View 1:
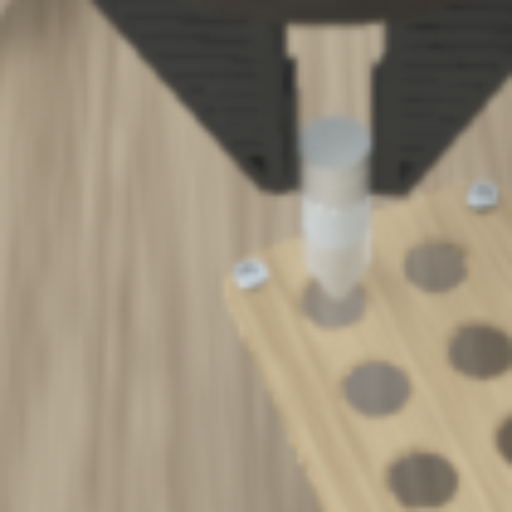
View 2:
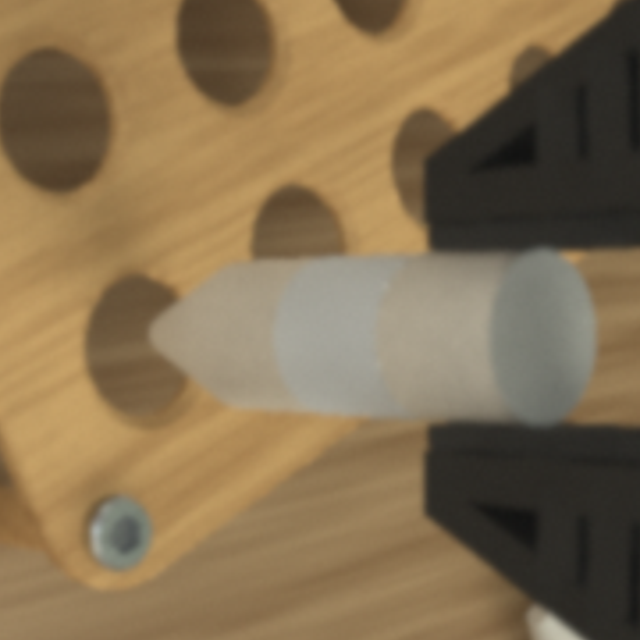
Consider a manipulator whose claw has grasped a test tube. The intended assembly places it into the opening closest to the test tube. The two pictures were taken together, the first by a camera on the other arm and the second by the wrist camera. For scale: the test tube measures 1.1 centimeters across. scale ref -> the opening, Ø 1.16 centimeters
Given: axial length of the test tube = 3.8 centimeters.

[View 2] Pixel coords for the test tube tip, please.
(163, 333)

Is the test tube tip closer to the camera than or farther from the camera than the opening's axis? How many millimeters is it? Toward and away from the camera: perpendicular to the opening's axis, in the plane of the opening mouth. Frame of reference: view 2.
0.0 mm

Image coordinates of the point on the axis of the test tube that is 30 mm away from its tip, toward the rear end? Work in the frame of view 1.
(335, 176)

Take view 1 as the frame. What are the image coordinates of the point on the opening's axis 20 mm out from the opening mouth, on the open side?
(331, 225)

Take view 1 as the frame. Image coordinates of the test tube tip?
(338, 293)

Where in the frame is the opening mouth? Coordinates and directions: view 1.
(333, 299)

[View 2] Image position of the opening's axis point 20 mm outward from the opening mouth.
(326, 347)

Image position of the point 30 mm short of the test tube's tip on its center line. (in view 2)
(450, 336)

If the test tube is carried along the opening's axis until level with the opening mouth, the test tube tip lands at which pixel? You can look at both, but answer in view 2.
(149, 333)

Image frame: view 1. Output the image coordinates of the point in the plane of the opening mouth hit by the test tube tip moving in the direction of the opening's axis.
(338, 299)

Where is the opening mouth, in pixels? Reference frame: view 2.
(149, 345)

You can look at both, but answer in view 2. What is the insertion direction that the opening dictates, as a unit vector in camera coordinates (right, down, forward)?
[-0.63, -0.01, 0.78]

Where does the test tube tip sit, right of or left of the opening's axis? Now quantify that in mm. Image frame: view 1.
Right, 0.9 mm

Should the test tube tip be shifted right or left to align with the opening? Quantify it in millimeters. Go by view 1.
Left, 0.9 mm
